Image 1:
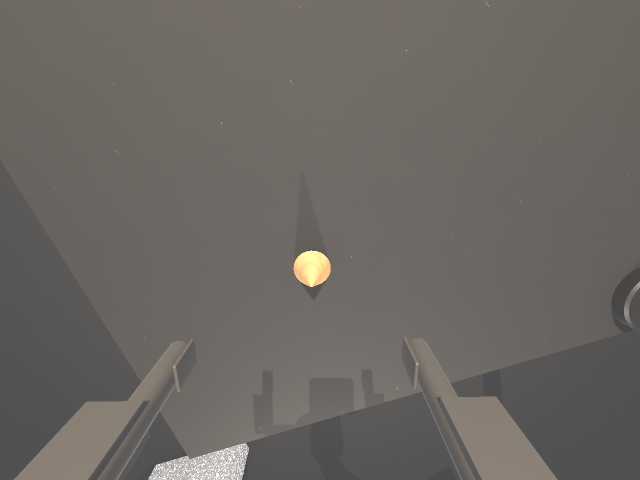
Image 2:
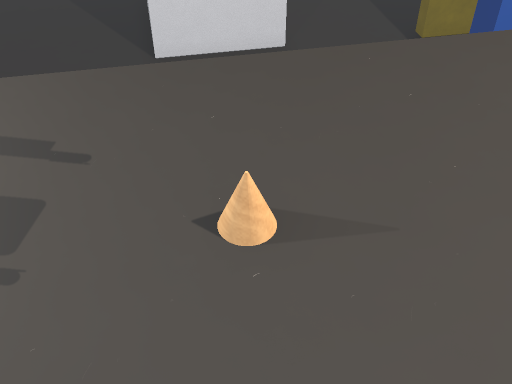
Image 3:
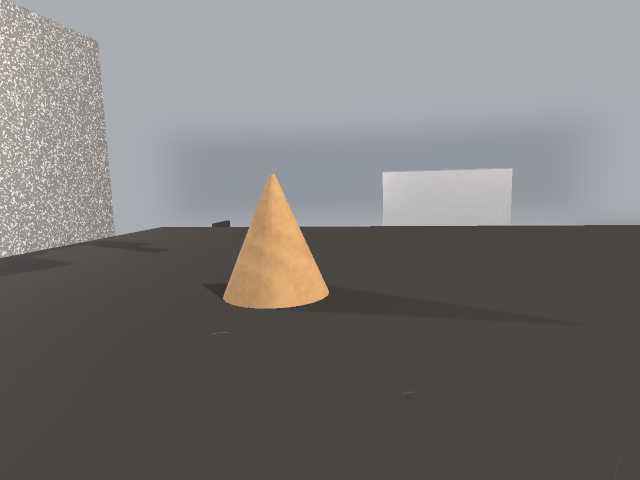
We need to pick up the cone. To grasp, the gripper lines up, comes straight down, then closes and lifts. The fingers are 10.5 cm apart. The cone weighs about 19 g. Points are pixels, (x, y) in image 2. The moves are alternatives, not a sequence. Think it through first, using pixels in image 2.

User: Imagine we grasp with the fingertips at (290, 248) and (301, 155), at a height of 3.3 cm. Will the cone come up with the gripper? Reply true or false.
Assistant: Way in: clear.
Between the pads: nothing. They close 2.1 cm to the side of it.
Answer: false

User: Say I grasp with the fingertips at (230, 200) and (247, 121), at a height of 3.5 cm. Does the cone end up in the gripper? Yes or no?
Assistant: Way in: clear.
The fingers overlap it by 1.2 cm from their tips.
They only catch its edge, so the first finger pushes it aside.
Answer: No
